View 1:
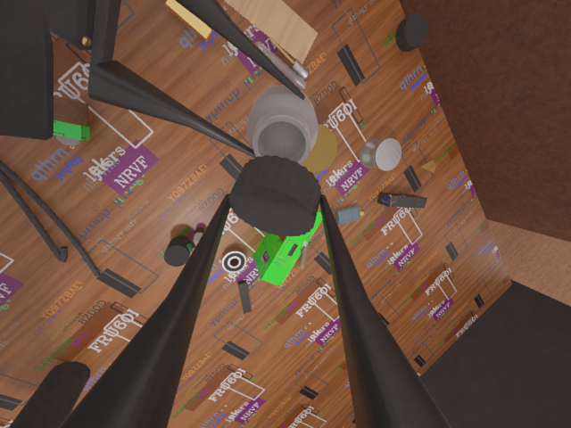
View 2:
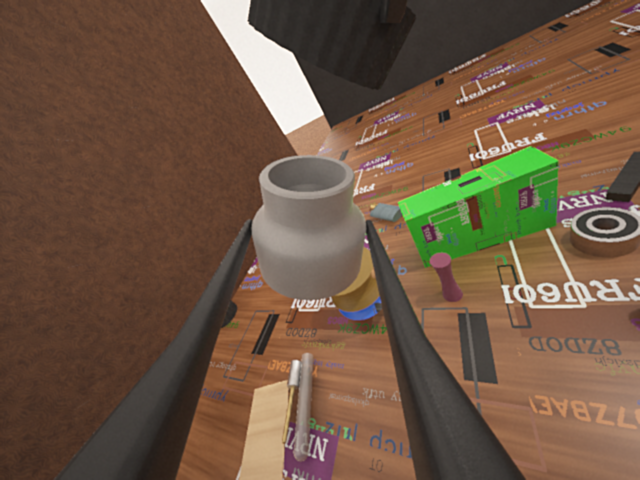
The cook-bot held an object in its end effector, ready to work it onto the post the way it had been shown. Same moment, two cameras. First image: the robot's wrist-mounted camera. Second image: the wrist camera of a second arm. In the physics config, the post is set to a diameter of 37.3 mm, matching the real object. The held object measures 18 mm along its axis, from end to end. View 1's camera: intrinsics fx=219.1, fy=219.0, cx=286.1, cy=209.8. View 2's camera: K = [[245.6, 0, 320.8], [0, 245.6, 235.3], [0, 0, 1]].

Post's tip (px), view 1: [281, 146]
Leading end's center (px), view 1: [280, 186]
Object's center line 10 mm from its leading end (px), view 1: [275, 201]
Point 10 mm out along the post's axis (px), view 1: [281, 153]
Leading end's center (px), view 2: [319, 55]
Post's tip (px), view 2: [307, 172]
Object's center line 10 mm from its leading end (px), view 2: [332, 14]
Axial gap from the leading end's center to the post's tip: 36.8 mm
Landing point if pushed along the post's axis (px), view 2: [319, 168]
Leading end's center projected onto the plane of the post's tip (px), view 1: [282, 154]

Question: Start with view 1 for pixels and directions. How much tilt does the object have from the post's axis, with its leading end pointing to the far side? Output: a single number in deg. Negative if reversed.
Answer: -17.9

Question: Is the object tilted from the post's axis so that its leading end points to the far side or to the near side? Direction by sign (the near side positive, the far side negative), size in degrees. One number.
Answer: +17.9

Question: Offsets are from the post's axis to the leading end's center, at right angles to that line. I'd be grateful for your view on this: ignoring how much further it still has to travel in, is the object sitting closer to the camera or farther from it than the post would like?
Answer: farther

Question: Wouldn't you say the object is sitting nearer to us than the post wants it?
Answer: No

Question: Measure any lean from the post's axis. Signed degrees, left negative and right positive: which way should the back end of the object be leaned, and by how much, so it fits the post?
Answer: +14.0°

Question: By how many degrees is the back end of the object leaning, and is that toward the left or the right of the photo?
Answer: 14.0°, toward the left.
